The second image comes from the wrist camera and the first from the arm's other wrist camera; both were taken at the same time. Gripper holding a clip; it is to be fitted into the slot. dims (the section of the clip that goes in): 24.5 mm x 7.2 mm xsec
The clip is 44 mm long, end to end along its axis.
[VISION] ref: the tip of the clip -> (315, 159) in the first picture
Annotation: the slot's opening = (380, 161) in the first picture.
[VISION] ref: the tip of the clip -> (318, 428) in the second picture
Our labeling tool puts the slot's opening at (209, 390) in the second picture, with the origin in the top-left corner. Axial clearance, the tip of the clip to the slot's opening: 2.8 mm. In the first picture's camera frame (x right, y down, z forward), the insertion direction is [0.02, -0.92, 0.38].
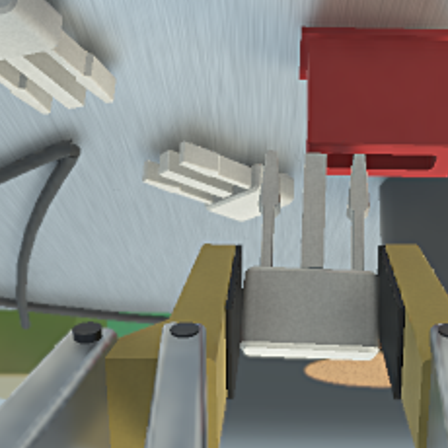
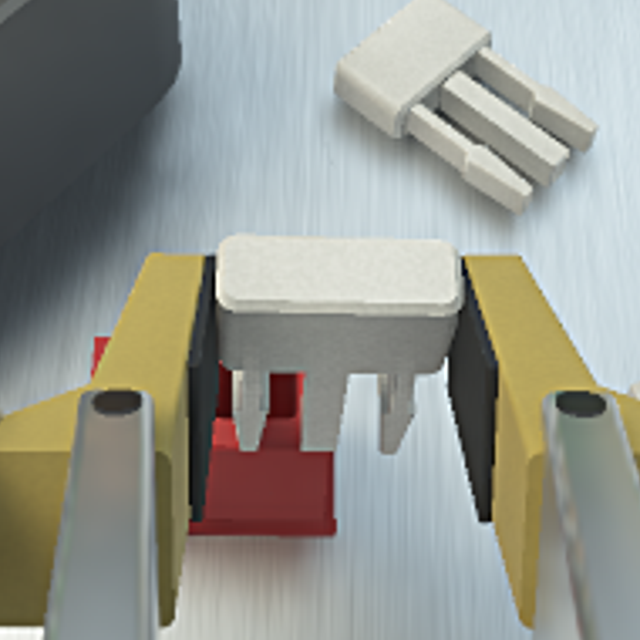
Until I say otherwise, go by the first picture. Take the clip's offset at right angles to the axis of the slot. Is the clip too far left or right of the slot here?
left
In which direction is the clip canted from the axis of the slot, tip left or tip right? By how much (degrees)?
right, 1.4°
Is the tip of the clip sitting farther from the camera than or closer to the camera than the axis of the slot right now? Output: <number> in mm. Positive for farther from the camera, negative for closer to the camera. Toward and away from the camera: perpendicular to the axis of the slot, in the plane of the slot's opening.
-8.2
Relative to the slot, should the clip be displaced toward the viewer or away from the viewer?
Away from the viewer
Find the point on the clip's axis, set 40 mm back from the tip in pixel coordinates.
(309, 332)
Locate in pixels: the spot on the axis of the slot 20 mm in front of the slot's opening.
(382, 241)
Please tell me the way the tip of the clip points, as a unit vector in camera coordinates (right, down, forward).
[0.04, -0.92, 0.38]
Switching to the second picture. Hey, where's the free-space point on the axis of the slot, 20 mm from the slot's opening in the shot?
(204, 325)
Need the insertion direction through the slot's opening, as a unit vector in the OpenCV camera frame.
[-0.02, 0.57, 0.82]
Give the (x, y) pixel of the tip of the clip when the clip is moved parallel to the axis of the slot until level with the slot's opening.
(317, 436)
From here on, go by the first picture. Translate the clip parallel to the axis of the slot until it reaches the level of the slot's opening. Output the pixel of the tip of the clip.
(315, 147)
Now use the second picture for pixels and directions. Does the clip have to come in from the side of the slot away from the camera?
No
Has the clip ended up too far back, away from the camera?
No
